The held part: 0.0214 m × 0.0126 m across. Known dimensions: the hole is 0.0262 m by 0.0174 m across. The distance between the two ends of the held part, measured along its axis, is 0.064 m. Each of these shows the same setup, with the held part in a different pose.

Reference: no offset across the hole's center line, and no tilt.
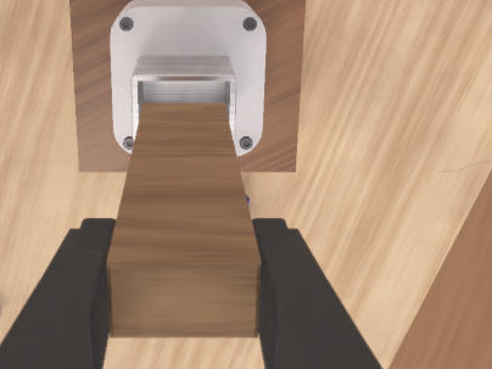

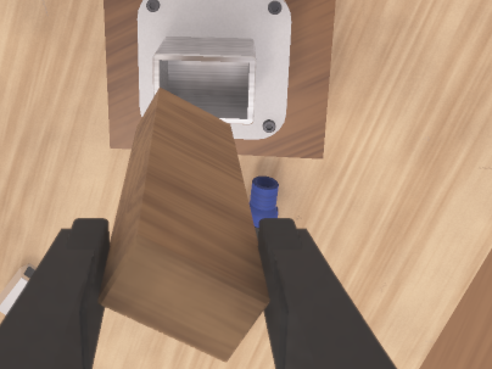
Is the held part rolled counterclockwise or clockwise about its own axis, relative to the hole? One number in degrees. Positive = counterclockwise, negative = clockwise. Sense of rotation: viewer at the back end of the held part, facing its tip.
-29
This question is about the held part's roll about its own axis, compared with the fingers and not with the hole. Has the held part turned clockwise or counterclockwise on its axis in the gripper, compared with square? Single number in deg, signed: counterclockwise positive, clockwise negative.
-29
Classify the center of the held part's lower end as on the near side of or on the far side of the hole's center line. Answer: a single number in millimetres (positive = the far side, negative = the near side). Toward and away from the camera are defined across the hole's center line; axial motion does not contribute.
5.1
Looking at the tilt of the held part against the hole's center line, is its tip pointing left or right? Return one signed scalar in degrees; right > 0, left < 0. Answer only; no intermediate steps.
-6

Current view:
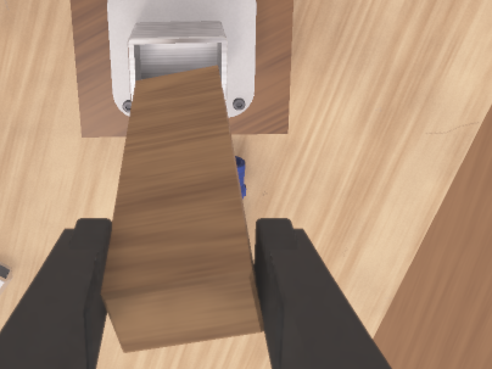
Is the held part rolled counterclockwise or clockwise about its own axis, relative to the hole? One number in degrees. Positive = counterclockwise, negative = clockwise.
11
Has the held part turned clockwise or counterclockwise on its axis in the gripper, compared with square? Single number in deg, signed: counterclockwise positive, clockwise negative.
12
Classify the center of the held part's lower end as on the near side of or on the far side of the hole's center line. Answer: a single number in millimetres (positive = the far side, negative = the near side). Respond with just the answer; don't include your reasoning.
-1.6
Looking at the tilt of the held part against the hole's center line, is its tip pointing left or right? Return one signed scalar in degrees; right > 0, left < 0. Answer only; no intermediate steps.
-1

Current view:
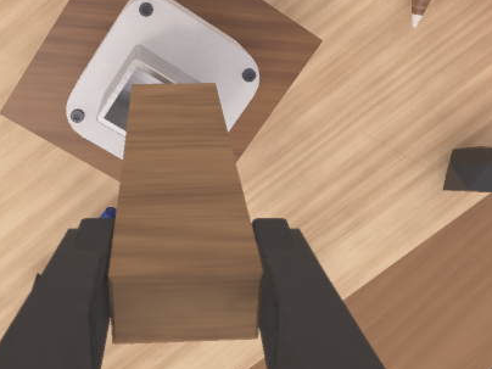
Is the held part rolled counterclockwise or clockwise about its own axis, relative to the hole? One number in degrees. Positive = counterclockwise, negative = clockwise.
33
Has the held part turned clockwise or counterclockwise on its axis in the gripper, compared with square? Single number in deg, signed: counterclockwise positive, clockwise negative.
0
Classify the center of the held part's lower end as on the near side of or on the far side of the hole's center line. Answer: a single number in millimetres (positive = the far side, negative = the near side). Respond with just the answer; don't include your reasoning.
-5.8
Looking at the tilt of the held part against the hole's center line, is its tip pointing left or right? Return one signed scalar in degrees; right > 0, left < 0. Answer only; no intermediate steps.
2

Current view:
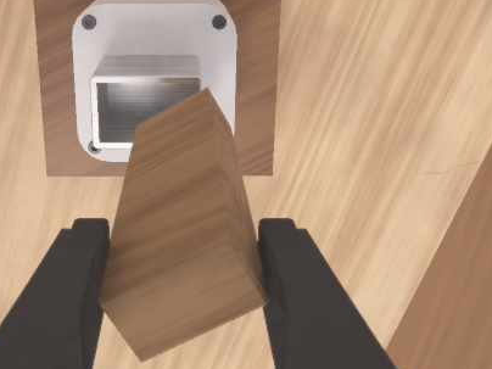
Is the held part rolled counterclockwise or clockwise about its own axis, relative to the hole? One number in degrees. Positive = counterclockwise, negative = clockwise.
30
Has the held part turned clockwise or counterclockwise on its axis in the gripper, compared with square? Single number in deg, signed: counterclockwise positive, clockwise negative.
30
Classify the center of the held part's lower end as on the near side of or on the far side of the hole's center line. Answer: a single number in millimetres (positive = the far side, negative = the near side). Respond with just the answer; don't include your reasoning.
1.2
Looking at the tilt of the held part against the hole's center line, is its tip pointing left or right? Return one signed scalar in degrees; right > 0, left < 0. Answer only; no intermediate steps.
0
